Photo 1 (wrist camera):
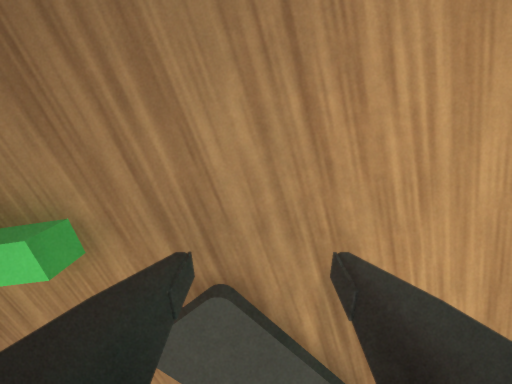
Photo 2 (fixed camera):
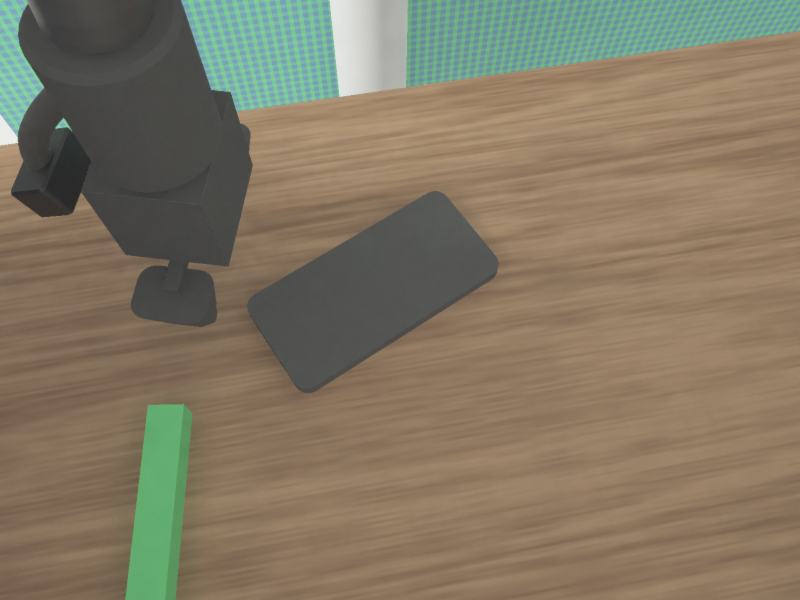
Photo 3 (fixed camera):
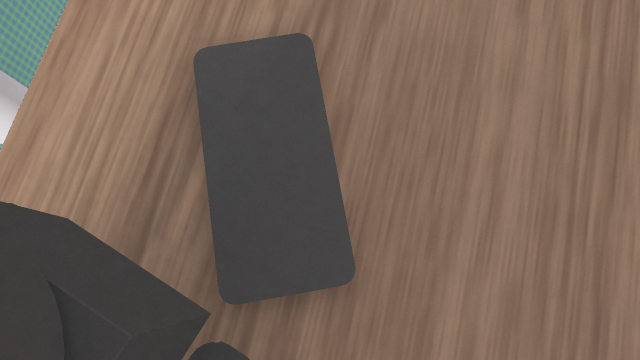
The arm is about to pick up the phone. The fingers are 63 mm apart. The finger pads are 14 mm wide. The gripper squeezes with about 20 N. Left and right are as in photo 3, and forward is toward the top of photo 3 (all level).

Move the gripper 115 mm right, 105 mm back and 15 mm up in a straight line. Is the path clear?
No.
